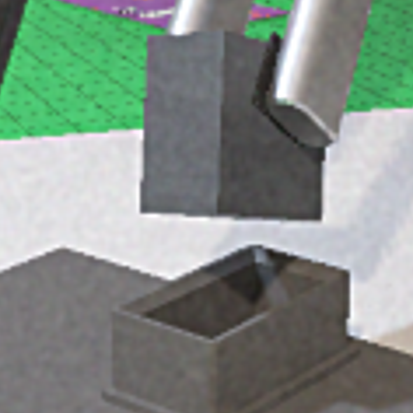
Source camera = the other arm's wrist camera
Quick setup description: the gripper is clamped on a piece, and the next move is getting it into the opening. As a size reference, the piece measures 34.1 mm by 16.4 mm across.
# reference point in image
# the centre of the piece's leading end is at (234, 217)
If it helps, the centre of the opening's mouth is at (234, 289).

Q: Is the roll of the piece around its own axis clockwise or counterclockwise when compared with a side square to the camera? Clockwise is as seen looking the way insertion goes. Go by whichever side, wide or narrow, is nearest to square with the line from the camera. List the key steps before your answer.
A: Across its leading end, its midline runs from (197, 217) to (272, 218)
Square to the camera, that would run from (188, 216) to (279, 219)
So it's rolled about 34° clockwise
Answer: Clockwise
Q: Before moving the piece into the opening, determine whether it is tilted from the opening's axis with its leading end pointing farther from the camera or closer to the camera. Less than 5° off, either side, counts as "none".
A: Closer
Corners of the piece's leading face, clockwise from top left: (139, 213), (217, 214), (322, 222), (249, 220)
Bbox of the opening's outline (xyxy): [133, 251, 329, 332]
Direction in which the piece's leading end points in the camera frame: [-0.04, 1.00, -0.08]
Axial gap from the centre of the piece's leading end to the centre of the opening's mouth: 13.1 mm
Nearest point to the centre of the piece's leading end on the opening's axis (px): (234, 221)
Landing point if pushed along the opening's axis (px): (234, 285)
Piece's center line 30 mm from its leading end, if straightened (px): (234, 54)
